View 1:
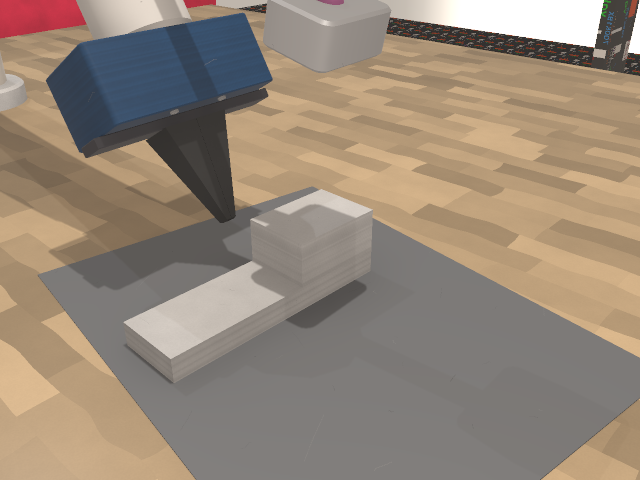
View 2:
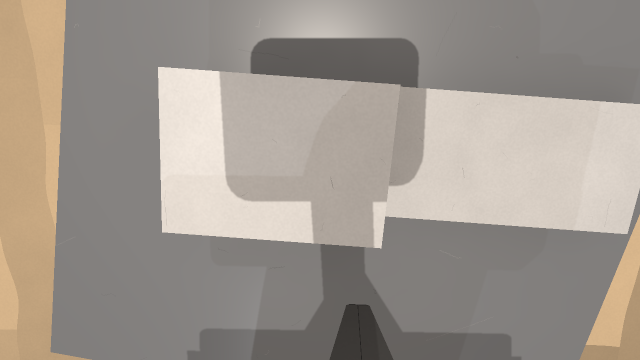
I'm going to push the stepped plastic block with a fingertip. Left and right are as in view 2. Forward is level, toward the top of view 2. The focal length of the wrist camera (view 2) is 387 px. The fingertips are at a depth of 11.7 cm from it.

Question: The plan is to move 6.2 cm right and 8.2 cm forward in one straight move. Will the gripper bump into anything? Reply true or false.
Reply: false

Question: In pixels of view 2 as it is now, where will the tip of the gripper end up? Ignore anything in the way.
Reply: (614, 15)

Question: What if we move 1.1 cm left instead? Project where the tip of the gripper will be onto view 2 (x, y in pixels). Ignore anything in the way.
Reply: (320, 308)
